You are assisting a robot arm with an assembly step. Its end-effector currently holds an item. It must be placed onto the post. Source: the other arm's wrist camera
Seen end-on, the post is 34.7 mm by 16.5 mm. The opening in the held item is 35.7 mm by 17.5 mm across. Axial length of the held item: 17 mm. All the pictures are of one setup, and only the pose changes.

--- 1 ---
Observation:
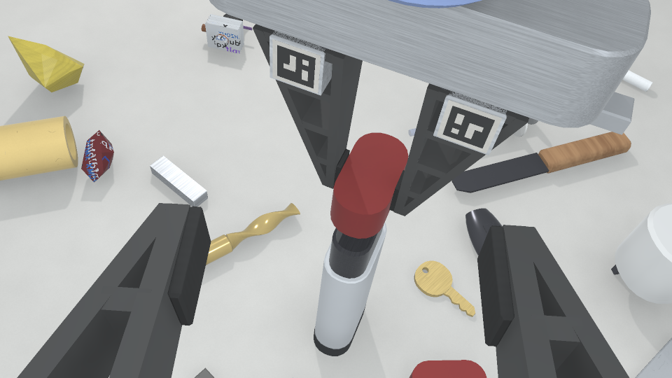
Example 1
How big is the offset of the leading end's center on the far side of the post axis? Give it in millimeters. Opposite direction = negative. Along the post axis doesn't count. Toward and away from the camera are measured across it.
+0.3

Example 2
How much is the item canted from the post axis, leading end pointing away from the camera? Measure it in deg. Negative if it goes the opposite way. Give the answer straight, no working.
0

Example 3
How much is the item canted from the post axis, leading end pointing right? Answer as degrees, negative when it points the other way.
0

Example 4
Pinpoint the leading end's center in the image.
(366, 197)

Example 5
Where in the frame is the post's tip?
(361, 220)

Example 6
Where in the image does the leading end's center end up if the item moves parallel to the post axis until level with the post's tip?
(361, 220)

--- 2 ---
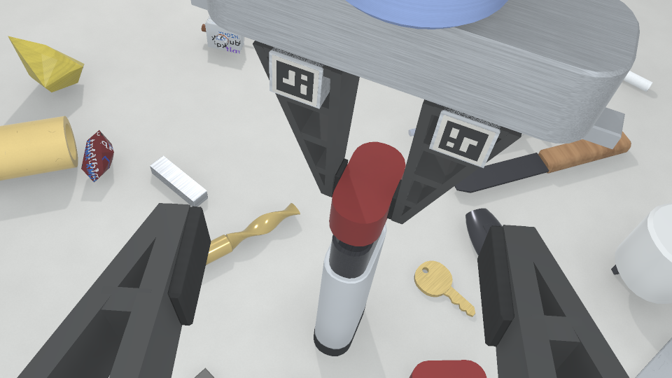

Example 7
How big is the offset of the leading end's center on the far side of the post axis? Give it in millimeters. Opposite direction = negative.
0.0

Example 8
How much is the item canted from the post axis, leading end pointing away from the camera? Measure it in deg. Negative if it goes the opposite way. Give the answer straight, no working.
0

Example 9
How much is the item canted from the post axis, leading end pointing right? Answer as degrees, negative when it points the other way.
0

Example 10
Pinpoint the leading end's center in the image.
(364, 205)

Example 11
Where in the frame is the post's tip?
(361, 220)

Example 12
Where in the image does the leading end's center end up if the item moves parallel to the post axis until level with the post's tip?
(361, 220)

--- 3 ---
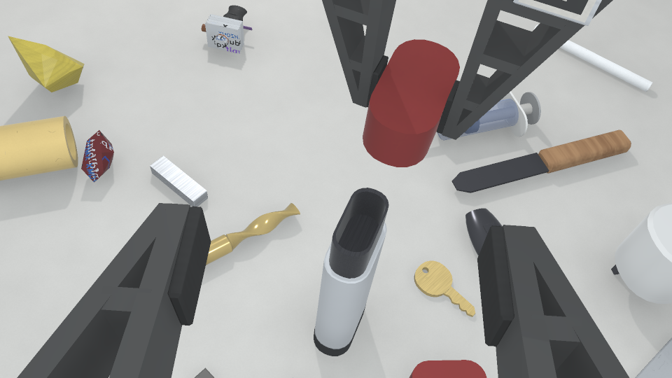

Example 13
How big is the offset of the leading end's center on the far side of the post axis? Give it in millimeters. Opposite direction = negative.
-1.5

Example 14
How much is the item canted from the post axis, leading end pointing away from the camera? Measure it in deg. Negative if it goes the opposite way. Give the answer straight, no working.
+2

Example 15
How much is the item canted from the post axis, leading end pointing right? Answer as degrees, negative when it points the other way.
-1

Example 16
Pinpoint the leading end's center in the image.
(405, 119)

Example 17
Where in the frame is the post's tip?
(361, 220)

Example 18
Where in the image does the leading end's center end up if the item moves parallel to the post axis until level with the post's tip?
(377, 227)

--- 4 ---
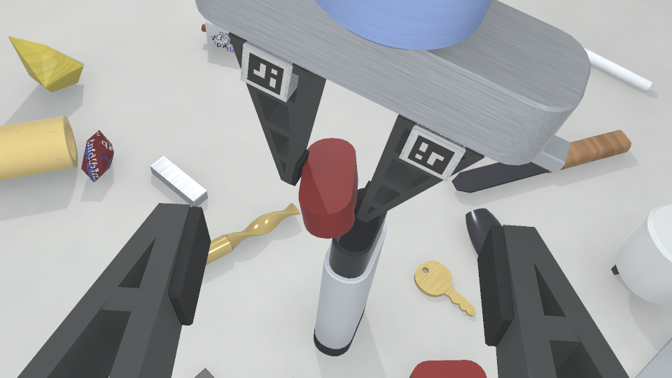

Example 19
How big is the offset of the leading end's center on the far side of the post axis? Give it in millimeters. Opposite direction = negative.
+6.2

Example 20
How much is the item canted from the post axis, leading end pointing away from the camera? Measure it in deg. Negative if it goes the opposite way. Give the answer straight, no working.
-2

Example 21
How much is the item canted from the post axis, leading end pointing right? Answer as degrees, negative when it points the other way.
+10

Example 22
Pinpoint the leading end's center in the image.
(331, 199)

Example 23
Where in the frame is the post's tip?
(361, 220)

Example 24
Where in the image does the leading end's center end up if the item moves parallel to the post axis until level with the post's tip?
(331, 202)
